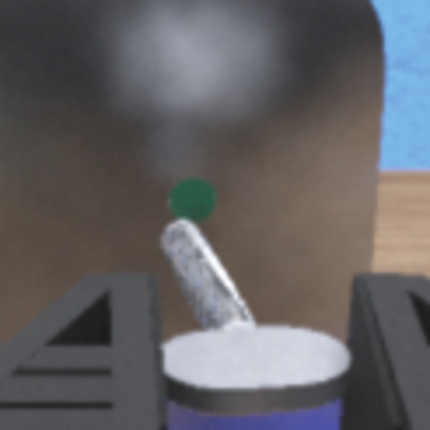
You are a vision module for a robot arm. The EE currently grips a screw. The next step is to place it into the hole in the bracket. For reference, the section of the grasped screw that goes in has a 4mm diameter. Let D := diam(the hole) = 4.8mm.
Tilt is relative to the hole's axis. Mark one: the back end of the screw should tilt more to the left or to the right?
left

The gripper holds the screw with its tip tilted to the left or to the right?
The tip is tilted to the left.

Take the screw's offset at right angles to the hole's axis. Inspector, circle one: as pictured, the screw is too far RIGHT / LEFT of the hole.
Left

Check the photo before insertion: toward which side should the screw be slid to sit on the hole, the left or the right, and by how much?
The right, 1.6 mm

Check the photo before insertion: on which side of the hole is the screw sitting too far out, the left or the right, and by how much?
The left, 1.6 mm
